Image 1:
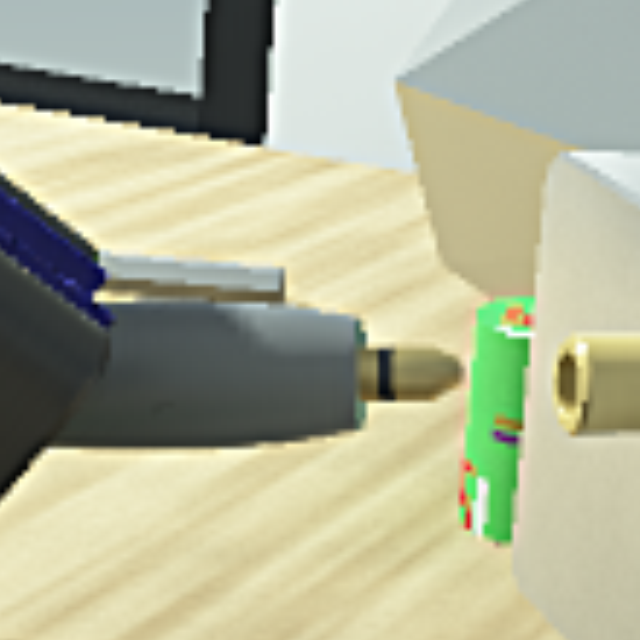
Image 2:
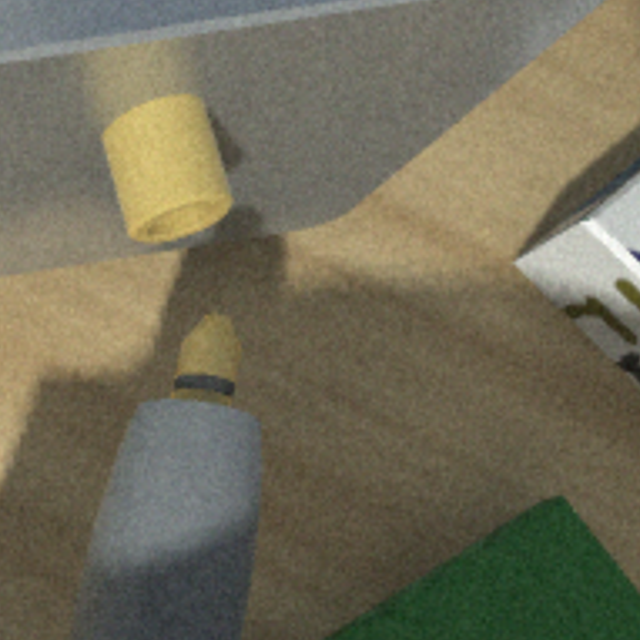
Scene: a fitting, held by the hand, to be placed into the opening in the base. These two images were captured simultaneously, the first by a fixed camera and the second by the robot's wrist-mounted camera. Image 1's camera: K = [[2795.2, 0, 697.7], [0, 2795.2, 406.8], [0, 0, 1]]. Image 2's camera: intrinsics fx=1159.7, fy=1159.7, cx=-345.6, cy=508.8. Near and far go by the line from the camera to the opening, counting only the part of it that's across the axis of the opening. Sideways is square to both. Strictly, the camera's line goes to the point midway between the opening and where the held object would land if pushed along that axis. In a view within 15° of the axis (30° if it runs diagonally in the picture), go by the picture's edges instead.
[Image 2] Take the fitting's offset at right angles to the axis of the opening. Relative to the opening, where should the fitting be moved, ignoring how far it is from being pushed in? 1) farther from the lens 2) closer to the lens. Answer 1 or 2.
1
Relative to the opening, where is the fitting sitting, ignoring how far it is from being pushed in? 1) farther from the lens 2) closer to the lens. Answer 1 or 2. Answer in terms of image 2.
2
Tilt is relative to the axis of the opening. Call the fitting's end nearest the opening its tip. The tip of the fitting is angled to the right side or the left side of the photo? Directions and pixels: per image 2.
It is angled to the right side.
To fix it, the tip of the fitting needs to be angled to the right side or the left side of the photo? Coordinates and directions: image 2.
It needs to be angled to the left side.
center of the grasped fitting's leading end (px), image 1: [463, 372]
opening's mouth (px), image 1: [568, 385]
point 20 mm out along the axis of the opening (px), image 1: [318, 387]
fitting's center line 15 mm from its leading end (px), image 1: [267, 374]
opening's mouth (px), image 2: [181, 222]
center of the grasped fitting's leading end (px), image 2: [217, 318]
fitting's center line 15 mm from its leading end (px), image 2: [179, 507]
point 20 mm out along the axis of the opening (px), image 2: [250, 462]
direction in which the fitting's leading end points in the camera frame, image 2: [0.24, -0.97, 0.10]
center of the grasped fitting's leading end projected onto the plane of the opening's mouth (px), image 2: [187, 215]
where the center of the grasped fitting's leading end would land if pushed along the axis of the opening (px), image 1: [569, 372]
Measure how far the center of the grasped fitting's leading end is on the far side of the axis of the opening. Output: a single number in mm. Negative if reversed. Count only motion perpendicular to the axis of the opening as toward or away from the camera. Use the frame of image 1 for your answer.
-0.4
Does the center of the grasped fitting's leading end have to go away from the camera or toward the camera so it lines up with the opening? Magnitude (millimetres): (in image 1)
0.4 mm away
